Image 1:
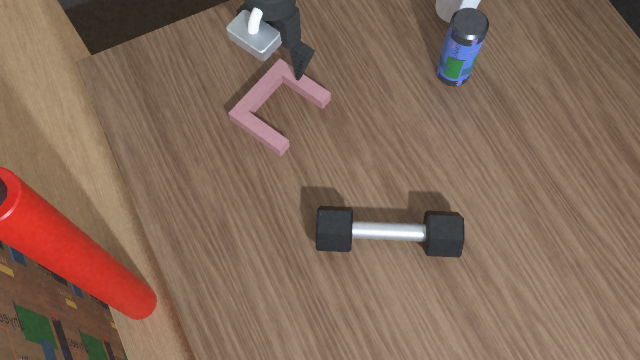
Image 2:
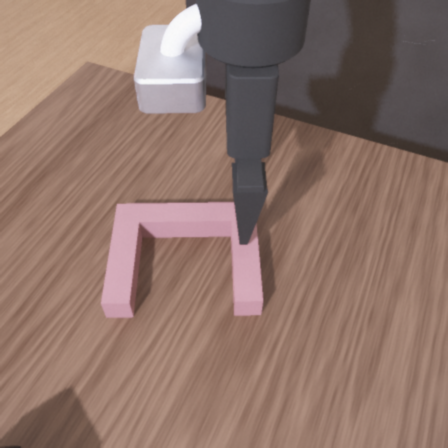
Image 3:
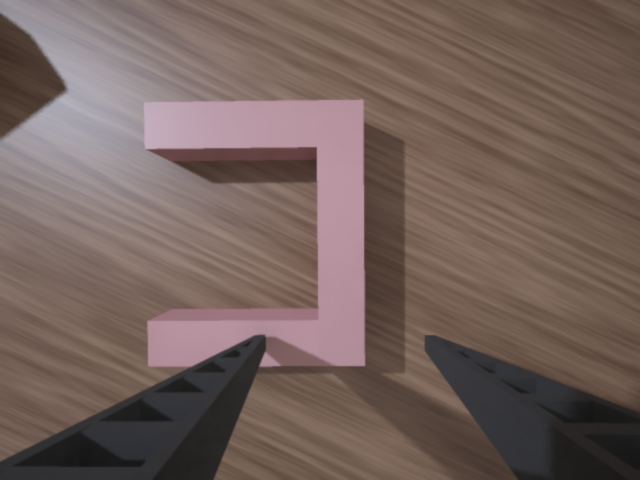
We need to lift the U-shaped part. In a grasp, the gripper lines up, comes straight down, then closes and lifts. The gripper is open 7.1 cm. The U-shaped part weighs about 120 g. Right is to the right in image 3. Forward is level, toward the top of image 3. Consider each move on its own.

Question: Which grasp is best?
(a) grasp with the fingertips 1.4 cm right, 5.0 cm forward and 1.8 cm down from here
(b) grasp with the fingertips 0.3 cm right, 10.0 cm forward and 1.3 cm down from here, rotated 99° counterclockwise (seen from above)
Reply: (a)

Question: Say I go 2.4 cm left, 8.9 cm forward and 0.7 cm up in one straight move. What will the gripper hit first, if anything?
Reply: Nothing

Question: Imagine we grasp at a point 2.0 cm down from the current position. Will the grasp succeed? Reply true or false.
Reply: false

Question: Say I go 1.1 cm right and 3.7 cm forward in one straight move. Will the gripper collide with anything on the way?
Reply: No

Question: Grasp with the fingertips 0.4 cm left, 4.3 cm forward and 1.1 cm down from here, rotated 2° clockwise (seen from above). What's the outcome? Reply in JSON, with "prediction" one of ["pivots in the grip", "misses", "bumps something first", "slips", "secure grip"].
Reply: {"prediction": "secure grip"}

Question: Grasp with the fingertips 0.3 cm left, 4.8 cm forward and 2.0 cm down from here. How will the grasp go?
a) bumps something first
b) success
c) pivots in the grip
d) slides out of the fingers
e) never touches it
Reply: b
